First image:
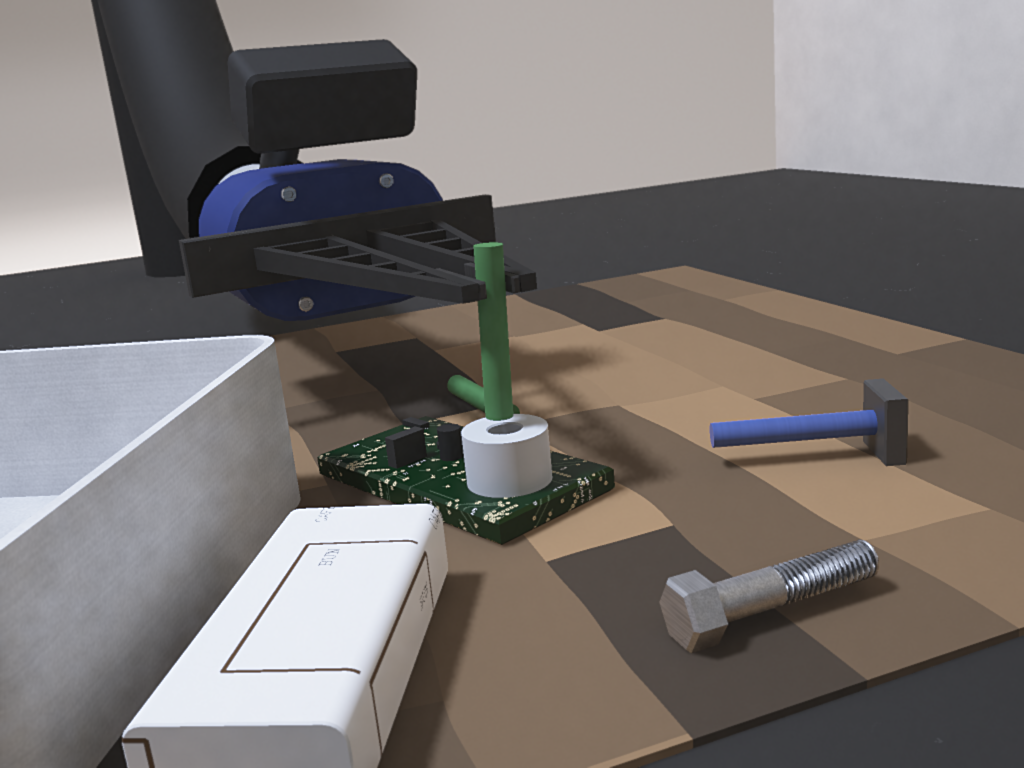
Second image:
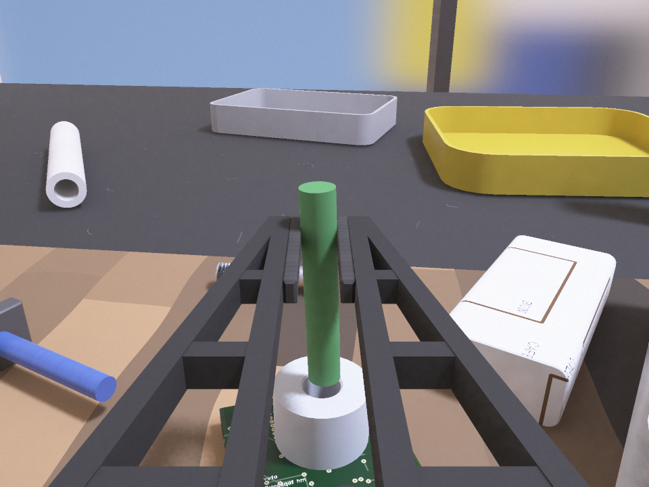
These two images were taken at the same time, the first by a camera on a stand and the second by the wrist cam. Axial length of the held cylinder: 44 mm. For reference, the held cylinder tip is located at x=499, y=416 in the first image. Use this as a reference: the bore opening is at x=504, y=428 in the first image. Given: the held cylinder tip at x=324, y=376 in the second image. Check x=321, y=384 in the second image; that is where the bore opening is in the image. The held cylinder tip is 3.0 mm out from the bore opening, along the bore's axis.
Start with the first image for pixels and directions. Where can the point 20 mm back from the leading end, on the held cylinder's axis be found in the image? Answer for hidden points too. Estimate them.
x=494, y=339
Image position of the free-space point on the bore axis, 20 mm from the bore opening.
x=497, y=352
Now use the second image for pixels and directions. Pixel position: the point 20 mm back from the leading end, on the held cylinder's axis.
x=321, y=297
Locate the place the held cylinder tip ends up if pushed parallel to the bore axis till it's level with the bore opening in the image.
x=324, y=387
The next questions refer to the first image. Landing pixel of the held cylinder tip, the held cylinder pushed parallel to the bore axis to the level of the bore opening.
x=500, y=427
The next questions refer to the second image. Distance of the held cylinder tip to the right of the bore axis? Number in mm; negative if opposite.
1
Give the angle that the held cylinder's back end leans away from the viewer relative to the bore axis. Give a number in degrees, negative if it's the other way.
0.2
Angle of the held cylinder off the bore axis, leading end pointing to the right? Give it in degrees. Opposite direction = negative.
2.0
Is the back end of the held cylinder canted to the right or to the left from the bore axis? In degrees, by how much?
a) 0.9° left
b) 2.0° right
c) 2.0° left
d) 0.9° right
c
